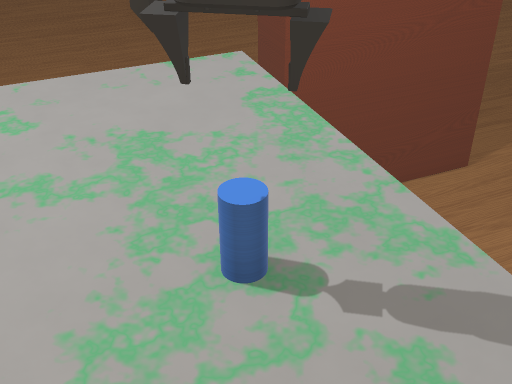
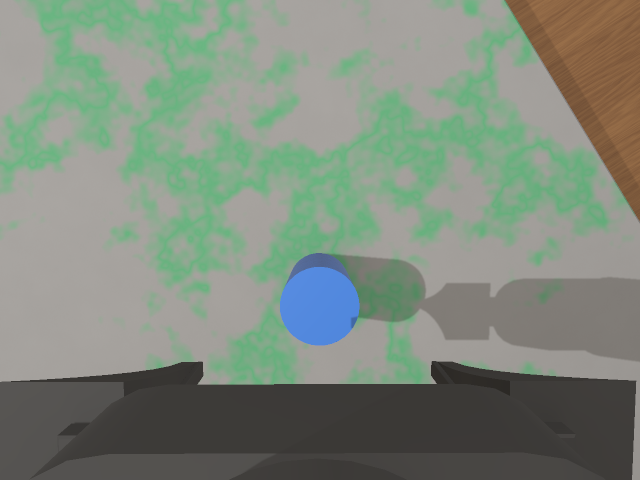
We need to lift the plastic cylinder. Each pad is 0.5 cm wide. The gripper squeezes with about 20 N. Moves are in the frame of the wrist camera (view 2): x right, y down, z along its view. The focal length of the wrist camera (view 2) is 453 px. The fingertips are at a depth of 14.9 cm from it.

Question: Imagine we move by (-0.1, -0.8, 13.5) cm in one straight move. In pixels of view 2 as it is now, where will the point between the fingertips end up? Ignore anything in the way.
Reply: (317, 294)

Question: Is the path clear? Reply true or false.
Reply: true

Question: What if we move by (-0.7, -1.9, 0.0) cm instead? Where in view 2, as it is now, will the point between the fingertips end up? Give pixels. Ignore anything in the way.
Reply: (297, 312)

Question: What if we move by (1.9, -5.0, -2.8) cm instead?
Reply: (388, 211)

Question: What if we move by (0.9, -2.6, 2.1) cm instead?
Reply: (340, 282)

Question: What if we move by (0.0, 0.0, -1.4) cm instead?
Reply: (317, 382)

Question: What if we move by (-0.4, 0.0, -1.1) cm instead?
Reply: (304, 378)

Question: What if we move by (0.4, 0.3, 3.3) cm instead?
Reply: (327, 353)

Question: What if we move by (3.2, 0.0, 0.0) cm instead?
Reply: (415, 368)
